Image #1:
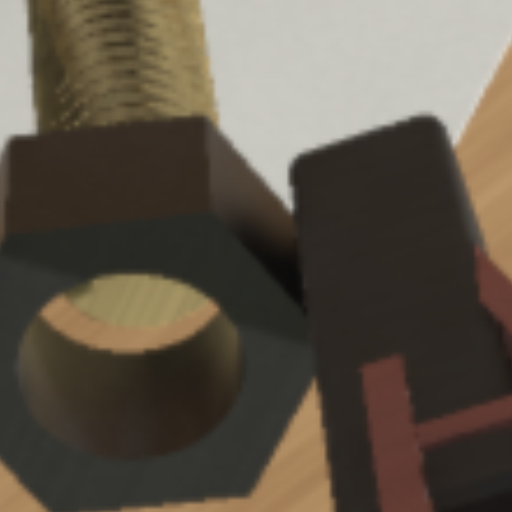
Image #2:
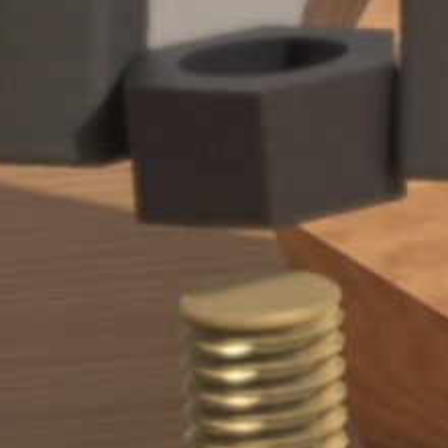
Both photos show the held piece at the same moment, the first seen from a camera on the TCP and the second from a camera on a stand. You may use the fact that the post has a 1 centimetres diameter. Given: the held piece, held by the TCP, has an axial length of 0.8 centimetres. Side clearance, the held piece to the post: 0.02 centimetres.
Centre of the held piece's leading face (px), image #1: [128, 263]
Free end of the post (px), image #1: [141, 252]
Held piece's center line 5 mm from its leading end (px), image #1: [129, 323]
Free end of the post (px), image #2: [259, 292]
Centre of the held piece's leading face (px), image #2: [274, 192]
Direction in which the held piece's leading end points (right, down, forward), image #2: [0.06, 0.99, 0.16]
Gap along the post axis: 5.3 mm
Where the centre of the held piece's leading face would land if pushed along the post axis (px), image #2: [277, 277]
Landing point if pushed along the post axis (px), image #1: [122, 202]
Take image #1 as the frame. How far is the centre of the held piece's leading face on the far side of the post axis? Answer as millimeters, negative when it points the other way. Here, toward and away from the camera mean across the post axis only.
-3.0
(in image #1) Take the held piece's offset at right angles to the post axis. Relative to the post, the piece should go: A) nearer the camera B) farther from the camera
B
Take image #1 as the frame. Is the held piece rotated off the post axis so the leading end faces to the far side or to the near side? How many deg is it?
0°
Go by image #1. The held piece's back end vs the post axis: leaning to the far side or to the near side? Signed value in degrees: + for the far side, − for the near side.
0
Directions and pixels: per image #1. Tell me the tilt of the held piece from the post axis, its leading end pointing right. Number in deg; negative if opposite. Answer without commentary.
3
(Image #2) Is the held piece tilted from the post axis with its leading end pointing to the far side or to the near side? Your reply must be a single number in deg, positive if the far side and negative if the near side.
-1
